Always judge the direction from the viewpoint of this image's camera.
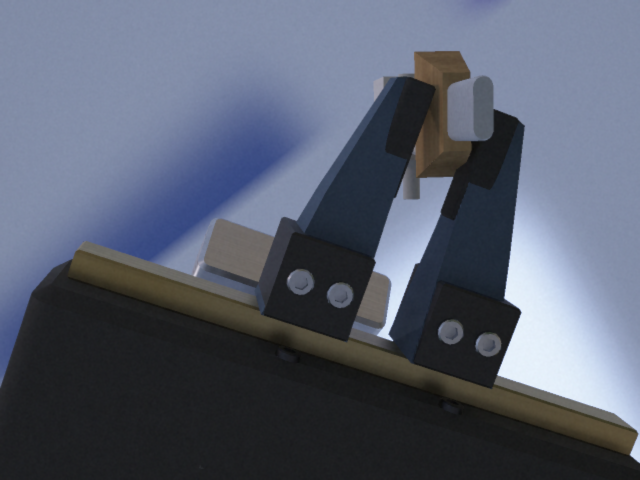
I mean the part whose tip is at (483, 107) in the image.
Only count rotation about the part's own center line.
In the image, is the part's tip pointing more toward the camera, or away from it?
Toward
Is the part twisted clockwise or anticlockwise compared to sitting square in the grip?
Anticlockwise
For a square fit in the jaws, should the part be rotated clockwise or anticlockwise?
Clockwise
